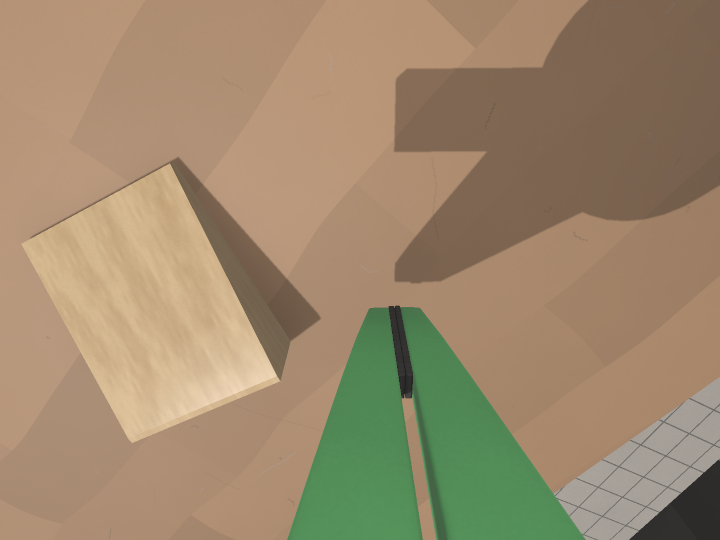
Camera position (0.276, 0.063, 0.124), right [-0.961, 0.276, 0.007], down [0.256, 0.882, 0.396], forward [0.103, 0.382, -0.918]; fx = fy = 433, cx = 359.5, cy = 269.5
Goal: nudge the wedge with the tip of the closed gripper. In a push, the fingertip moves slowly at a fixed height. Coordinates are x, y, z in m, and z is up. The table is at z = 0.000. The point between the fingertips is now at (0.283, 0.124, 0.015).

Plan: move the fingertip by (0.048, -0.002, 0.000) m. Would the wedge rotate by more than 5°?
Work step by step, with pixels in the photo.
The push goes from (394, 315) to (235, 348).
In the photo, it goes mostly left.
The center of mass is at (172, 325). Projected to the push's height, it's at (162, 339).
The push's line passes below the center of mass.
Pushing left, below the center of mass, turns it clockwise.
Answer: Yes
